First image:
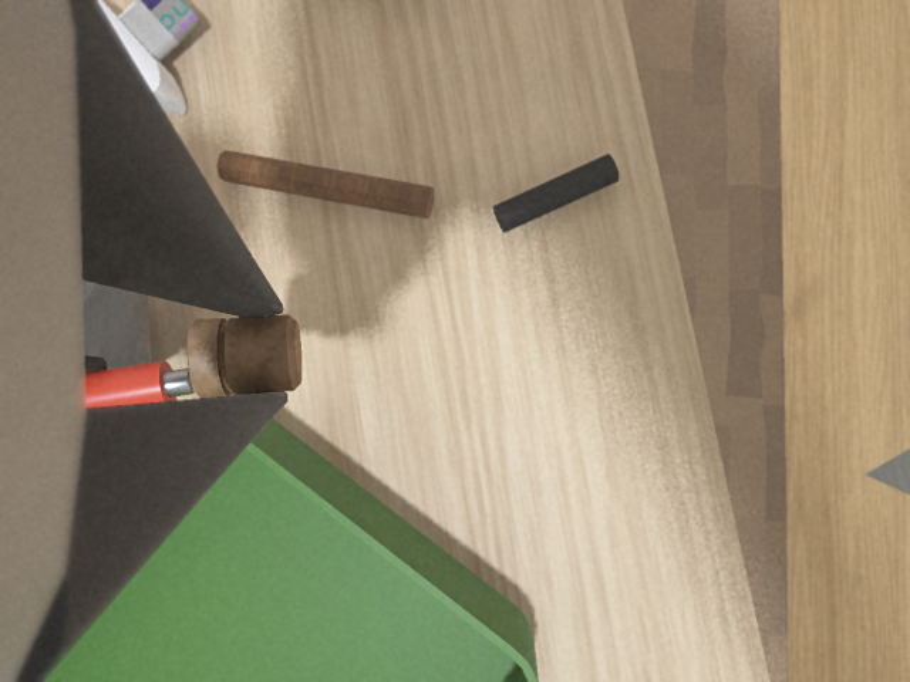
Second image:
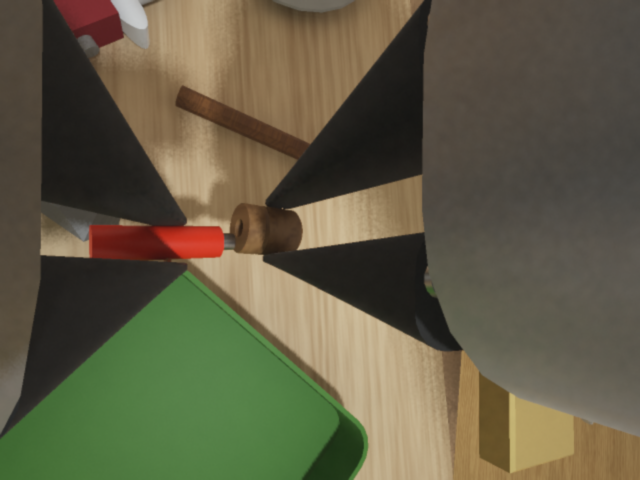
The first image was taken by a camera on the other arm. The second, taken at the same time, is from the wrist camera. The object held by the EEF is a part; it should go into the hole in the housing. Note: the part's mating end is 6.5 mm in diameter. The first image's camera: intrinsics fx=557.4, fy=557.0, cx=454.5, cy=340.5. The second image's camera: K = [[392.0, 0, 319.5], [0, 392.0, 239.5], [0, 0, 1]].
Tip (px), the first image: x=192, y=380
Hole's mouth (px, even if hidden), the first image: x=198, y=358
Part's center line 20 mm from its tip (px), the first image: x=104, y=394
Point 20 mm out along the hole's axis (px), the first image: x=110, y=364
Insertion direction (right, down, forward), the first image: [0.98, -0.06, 0.18]
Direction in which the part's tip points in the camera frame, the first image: [0.97, -0.16, 0.17]
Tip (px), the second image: x=232, y=241
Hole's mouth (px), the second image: x=238, y=228
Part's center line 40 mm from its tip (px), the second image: x=114, y=243
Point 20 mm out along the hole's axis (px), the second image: x=186, y=222
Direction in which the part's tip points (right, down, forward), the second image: [0.82, -0.01, 0.57]
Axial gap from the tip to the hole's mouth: 2.0 mm
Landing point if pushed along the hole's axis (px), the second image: x=237, y=241
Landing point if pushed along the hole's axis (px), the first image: x=200, y=380

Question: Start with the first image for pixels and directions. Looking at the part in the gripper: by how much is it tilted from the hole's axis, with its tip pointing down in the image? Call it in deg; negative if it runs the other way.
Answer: -6

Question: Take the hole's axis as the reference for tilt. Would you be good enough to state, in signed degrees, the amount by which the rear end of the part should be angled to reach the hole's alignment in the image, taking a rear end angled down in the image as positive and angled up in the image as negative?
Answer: -6°

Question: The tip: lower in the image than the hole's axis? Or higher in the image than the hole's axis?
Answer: Lower

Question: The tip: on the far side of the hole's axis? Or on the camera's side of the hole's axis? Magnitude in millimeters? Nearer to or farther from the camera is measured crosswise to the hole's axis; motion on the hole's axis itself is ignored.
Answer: Far side, 0.6 mm

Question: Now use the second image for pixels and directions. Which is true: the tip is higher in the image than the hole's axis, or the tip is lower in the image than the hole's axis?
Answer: Lower

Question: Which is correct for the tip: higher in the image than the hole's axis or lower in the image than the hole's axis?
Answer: Lower
